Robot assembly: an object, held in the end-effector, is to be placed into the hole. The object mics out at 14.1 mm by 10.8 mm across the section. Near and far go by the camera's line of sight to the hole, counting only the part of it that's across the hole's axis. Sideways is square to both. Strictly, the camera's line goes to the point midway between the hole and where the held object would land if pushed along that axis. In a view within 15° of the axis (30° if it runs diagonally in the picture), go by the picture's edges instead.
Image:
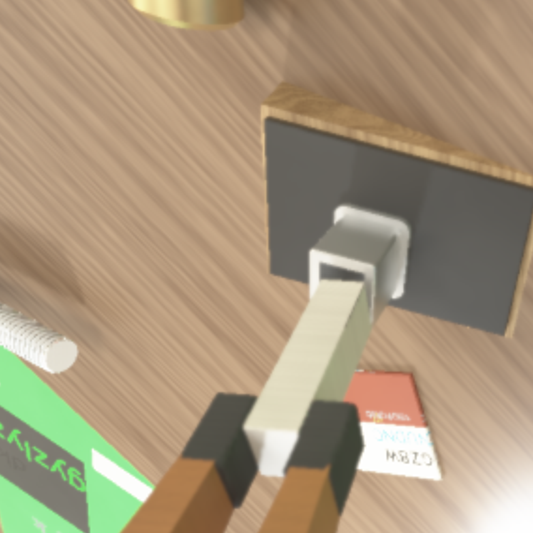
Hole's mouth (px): (341, 293)
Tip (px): (347, 304)
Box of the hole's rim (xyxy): [318, 261, 364, 323]
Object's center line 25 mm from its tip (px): (318, 368)
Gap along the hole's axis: 2.2 mm
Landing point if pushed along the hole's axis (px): (350, 300)

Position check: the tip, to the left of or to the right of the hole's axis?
Right

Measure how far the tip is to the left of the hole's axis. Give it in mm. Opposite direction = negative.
-2.8

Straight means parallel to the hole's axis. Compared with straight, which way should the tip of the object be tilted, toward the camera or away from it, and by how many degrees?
Away from the camera, 1.9°

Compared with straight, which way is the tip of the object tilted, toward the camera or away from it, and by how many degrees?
Toward the camera, 1.9°

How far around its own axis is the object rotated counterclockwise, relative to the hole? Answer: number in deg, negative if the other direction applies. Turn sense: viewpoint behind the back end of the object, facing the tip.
10.1

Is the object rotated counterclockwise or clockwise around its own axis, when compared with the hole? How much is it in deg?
10.1 deg counterclockwise

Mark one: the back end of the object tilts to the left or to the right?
right

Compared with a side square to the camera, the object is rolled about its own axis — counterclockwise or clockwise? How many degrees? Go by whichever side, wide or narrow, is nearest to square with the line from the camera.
28.1 deg counterclockwise
